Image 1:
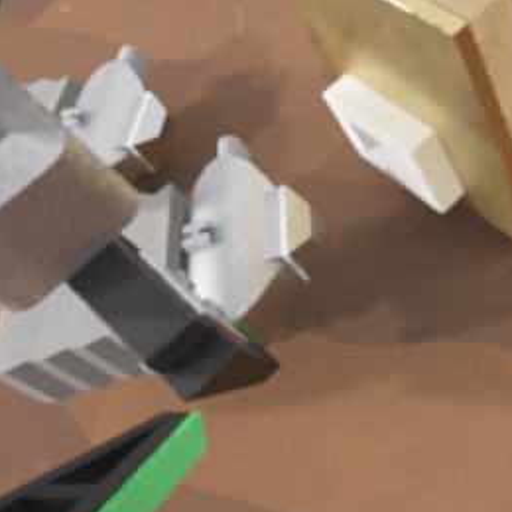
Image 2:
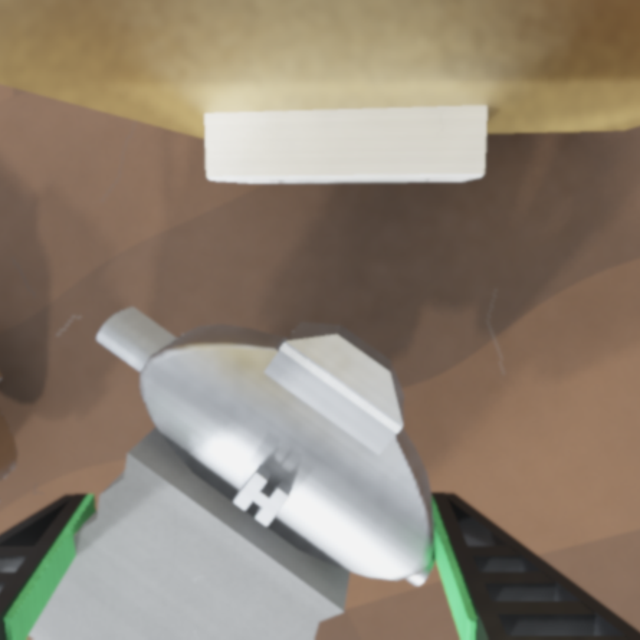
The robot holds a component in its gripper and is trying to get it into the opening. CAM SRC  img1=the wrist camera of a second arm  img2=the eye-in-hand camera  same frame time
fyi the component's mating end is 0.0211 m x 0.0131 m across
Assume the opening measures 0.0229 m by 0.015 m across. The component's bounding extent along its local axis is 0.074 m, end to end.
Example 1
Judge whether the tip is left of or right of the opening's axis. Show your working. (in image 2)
Tip at [364, 348], opening at [349, 180]
Gap along the axis ≈ 25.6 mm
Pushed straight in, it lands at [367, 180]
Its miss has a component of 17.2 px right
Scale that way ≈ 6.76 px/mm
Offset = 17.2 / 6.76 = 2.5 mm
So: Right
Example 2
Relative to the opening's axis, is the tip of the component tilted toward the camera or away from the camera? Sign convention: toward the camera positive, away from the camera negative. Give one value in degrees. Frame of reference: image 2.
4
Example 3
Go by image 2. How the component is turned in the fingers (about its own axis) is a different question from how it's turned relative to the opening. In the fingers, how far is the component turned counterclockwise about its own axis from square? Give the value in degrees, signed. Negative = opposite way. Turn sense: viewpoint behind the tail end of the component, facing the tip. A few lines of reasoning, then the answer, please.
Across its tip, its midline runs from [339, 329] to [390, 366]
Square in the fingers, that would run from [339, 331] to [390, 364]
So it's rolled about 11° counterclockwise
So: 11
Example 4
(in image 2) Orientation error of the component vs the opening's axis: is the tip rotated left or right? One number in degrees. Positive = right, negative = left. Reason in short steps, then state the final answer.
Tip at [364, 348]
50 mm back along its center line: [200, 567]
If it were straight, that would be at [361, 634]
The difference has a component of 162.5 px left
At about 5.74 px/mm, that's 162.5 / 5.74 = 28.3 mm
Its tail end leans asin(28.3 / 50) = 34° that way, so its tip points right
So: 34
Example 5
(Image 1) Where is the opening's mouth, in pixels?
[383, 154]
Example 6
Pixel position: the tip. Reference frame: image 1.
[315, 226]
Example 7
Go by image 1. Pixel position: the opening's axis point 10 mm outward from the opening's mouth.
[355, 180]
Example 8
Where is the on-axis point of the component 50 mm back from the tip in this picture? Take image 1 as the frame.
[123, 288]
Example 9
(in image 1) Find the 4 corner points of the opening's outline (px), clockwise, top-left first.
[346, 118], [401, 157], [420, 190], [366, 152]
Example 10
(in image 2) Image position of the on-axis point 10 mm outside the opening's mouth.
[349, 247]
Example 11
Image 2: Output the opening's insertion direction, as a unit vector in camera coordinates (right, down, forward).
[-0.01, -0.98, -0.17]
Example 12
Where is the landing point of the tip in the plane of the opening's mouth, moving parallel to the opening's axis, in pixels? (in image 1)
[389, 158]
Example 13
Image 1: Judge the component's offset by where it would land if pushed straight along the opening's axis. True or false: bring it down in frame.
False
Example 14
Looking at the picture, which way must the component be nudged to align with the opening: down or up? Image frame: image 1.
Up
